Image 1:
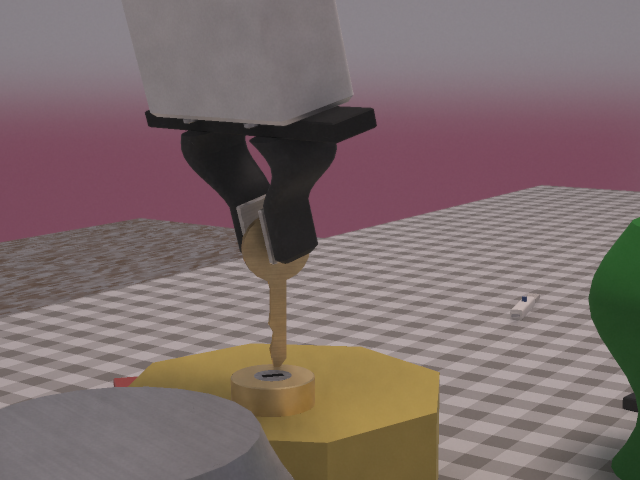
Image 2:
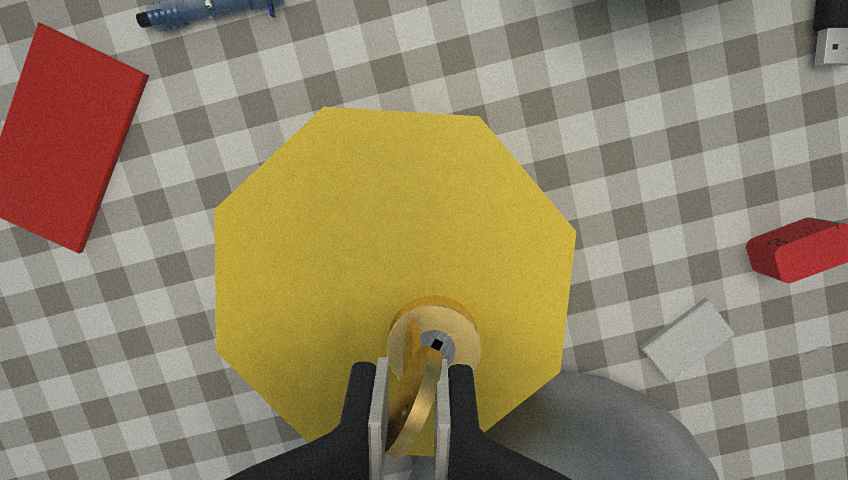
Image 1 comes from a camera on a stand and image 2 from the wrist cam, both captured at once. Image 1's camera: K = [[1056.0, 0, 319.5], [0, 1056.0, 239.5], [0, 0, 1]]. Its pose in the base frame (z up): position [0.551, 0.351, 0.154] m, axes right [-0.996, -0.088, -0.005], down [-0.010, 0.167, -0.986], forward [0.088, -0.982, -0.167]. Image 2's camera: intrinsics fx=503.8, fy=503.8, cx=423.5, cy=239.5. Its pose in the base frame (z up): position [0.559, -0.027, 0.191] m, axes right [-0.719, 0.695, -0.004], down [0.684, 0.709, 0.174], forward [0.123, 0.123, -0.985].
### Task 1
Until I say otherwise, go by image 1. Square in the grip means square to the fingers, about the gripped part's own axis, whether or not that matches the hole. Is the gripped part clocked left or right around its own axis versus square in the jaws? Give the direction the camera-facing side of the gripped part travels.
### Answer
left
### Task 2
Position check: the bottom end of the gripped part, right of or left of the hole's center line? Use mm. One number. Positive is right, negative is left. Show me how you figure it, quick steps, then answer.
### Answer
Leading end at [276, 366], hole at [272, 375]
Gap along the axis ≈ 0.4 mm
Pushed straight in, it lands at [276, 367]
Its miss has a component of 3.8 px right
Scale that way ≈ 2.98 px/mm
Offset = 3.8 / 2.98 = 1.3 mm
=> +1.3
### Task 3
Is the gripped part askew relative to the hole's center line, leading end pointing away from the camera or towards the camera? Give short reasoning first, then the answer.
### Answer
Leading end at [276, 366]
30 mm back along its center line: [276, 280]
If it were straight, that would be at [275, 279]
The difference has a component of 0.6 px towards the camera
At about 0.61 px/mm, that's 0.6 / 0.61 = 1.0 mm
Its back end leans asin(1.0 / 30) = 2° that way, so its leading end points away from the camera
=> away
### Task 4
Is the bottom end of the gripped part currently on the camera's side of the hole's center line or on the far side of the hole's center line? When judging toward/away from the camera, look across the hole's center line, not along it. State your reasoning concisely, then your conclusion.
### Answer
Image 1: leading end at [276, 366], hole at [272, 375]
Image 2: leading end at [410, 328], hole at [434, 350]
Let g be the gap along the axis, d the offset away from image 1's camera, and s the offset to the right in image 1
s ≈ 1.3 mm
In image 1 it looks 3.2 mm out along the axis: 0.96 g + 0.29 d = 3.2
In image 2 it looks -6.5 mm across the axis (right is positive): -0.76 d + 0.65 s = -6.5
Solving: g = 0.4 mm, d = 9.7 mm
=> far side
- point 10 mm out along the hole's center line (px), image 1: [272, 346]
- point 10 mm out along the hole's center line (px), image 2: [434, 364]
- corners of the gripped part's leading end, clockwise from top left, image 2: [408, 323], [415, 326], [412, 332], [405, 329]
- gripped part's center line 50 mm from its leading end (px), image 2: [411, 422]
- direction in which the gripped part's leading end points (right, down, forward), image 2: [-0.03, -0.19, 0.98]
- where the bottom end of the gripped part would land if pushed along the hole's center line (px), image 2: [410, 327]
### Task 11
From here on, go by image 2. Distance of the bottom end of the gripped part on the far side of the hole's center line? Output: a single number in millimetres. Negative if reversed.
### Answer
-6.9
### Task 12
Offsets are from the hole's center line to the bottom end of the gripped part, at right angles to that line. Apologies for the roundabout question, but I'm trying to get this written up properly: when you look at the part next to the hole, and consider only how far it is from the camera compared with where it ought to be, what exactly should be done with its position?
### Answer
Move it farther from the camera
